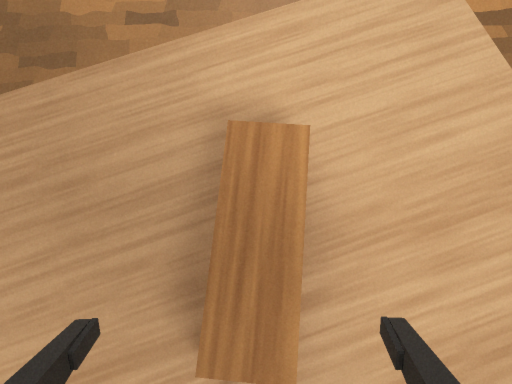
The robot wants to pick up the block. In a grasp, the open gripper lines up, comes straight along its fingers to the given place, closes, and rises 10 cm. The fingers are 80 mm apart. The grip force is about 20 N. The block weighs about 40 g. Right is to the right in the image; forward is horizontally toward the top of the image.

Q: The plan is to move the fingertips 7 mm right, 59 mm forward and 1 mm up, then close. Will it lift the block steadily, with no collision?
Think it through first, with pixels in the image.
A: Open fingertips: [142, 139] and [385, 134]
Their height above the table: 40 mm
Way in: clear.
Between the pads: nothing. They close 18 mm short of it.
Answer: No.
